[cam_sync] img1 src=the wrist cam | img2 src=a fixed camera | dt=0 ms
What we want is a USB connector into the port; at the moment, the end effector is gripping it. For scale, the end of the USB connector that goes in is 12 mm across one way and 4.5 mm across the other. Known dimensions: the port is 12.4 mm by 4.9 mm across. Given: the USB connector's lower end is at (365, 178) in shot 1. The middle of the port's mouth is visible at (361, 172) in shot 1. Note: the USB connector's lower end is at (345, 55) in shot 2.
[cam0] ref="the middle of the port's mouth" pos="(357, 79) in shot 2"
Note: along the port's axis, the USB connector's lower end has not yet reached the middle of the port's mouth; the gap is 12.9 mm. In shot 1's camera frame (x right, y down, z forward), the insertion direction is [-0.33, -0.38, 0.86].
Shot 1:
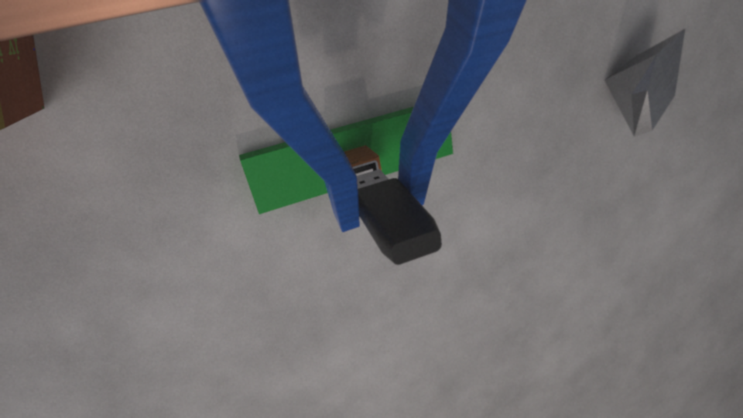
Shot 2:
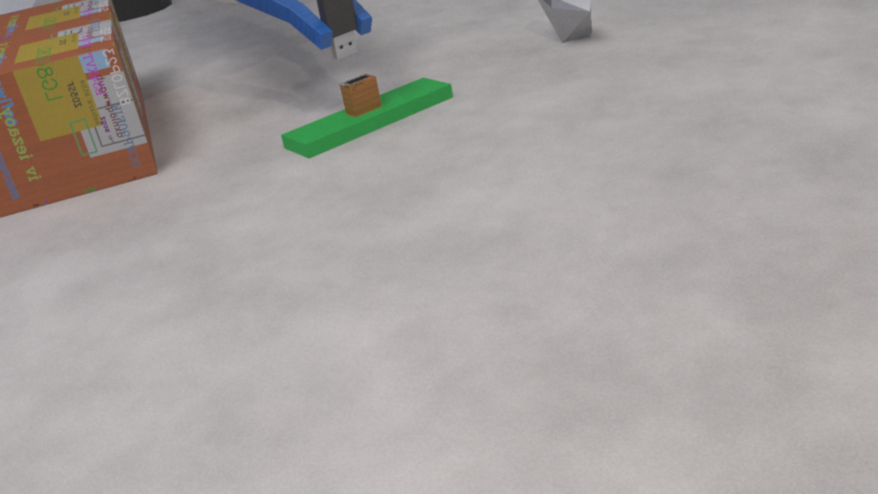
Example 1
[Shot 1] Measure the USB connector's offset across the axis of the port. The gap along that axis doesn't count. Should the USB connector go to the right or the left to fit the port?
It should go to the right.

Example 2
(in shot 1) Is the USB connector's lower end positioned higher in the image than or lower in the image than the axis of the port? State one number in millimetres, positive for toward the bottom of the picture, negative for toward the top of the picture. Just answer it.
-2.0

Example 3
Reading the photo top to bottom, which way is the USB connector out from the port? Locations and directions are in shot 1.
Toward the top

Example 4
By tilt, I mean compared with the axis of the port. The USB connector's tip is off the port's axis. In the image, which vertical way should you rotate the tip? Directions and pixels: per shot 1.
Down

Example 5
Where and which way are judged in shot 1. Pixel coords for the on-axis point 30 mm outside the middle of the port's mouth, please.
(390, 200)

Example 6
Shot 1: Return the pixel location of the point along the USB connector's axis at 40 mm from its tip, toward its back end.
(410, 238)

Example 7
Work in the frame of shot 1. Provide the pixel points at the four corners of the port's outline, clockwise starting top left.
(345, 171), (375, 162), (377, 173), (347, 182)

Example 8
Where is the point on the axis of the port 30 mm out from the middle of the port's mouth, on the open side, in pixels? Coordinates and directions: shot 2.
(344, 20)

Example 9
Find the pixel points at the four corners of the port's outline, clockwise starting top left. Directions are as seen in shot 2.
(344, 82), (364, 75), (370, 76), (350, 84)

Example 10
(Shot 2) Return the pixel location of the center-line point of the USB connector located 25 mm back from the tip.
(335, 5)

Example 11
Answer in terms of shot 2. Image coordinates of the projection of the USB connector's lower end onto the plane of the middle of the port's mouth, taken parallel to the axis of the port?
(350, 80)

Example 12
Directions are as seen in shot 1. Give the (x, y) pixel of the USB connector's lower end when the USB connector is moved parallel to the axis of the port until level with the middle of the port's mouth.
(354, 168)

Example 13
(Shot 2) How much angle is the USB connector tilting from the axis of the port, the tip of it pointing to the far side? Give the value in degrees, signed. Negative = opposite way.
5

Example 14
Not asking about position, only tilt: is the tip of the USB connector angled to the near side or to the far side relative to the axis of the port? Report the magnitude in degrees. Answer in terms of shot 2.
far side, 5°
